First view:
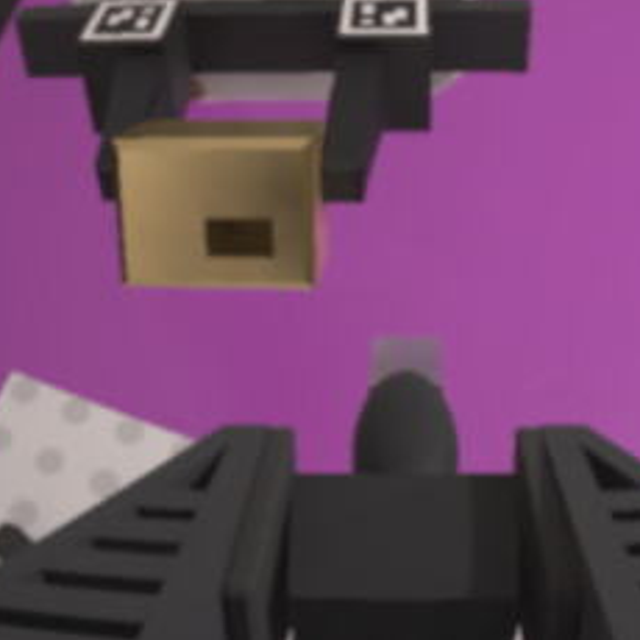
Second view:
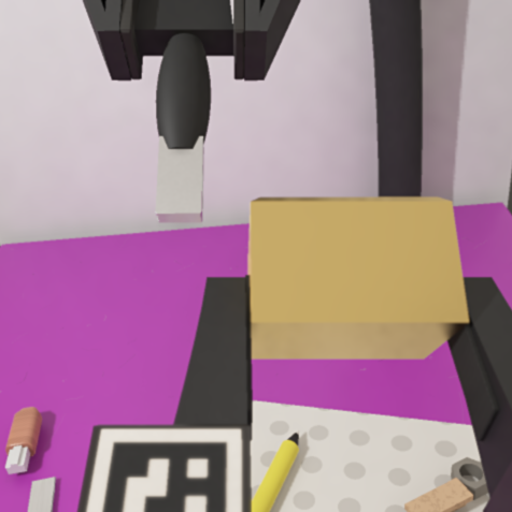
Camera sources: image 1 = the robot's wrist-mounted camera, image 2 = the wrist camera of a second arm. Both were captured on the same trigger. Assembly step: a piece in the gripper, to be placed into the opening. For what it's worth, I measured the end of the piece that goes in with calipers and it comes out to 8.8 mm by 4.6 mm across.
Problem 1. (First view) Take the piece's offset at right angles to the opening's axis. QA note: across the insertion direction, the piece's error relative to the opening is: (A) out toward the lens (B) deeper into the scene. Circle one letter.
B
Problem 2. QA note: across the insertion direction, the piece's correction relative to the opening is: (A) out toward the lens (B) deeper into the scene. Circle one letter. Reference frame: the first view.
A
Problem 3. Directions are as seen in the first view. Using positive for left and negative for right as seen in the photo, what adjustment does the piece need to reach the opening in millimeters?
+26.9 mm
